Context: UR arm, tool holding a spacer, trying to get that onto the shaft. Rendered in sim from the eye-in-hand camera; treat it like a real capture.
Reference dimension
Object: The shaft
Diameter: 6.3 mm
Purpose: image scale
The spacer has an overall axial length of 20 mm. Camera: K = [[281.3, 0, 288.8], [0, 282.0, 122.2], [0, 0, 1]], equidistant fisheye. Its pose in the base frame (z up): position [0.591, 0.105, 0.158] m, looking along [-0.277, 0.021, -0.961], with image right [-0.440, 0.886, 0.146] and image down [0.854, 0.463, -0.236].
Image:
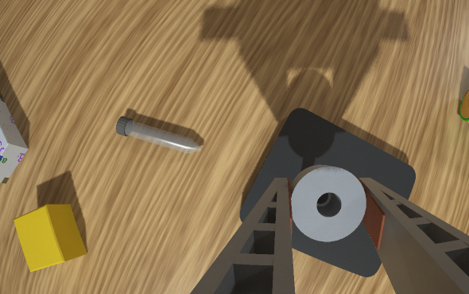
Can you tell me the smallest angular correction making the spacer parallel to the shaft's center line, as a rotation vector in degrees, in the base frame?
[-3, -9, 0]
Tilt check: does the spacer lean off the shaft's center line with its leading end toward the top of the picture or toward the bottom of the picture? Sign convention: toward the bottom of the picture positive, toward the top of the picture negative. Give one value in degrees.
-7
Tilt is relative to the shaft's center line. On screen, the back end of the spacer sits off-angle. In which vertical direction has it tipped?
Down
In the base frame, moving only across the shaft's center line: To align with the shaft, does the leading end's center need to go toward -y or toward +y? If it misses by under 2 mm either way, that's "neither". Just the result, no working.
neither
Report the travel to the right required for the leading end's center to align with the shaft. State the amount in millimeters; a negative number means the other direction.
0.6
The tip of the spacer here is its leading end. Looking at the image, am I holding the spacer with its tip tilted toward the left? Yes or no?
No
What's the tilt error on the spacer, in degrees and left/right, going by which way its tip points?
7° right
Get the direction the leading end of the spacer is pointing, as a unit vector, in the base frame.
[-0.16, 0.05, -0.99]
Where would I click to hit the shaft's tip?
(320, 196)
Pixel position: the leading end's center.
(320, 196)
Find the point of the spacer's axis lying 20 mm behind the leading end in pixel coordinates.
(329, 204)
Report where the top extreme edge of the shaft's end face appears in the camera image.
(320, 188)
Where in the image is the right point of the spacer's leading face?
(351, 195)
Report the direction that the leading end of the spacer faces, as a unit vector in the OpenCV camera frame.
[-0.03, 0.12, 0.99]
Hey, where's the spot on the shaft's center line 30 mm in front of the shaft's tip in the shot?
(346, 197)
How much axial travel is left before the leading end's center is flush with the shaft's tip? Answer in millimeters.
Unclear when looking along the axis: about 0 to 10 mm. A look from the side would help.
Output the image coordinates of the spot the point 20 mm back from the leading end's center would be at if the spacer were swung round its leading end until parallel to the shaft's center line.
(336, 197)
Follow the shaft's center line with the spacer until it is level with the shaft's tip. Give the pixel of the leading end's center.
(319, 196)
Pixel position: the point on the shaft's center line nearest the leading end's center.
(322, 196)
